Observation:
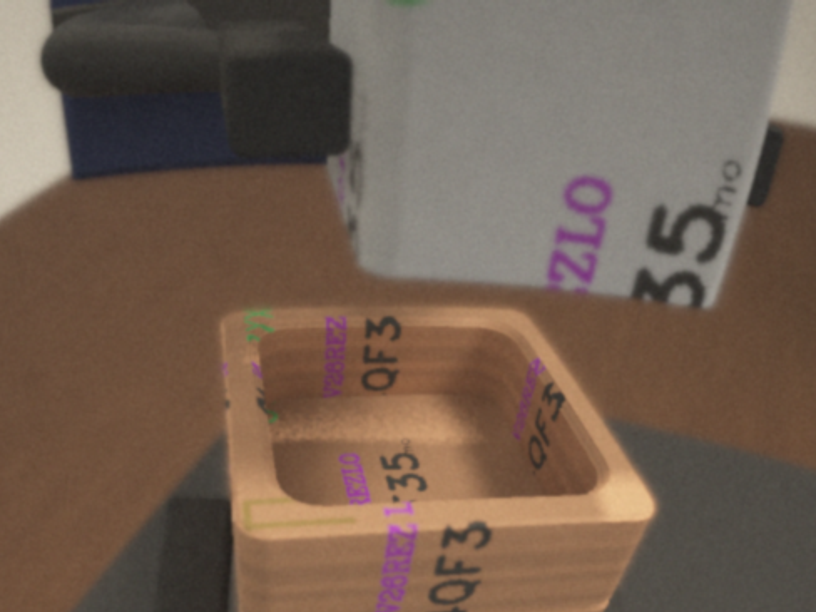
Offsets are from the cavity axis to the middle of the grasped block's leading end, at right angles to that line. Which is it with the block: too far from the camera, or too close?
Too close to the camera, 2.0 mm.
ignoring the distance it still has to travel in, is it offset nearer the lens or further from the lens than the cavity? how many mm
nearer the lens, 2.0 mm
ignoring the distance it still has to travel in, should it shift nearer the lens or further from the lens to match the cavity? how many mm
further from the lens, 2.0 mm
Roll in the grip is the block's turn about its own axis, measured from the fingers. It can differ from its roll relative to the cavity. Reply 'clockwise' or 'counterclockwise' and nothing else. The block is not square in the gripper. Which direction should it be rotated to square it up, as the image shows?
counterclockwise
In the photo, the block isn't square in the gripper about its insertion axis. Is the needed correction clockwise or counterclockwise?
Counterclockwise
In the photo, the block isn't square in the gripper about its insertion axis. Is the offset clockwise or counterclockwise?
Clockwise
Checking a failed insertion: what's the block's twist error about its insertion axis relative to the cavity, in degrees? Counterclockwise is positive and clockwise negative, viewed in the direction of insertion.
-4°
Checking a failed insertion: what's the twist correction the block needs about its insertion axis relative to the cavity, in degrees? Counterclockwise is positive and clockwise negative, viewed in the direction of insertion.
4°
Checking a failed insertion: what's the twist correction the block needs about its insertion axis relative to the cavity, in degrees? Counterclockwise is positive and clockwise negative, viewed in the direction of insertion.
4°
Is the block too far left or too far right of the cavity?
right
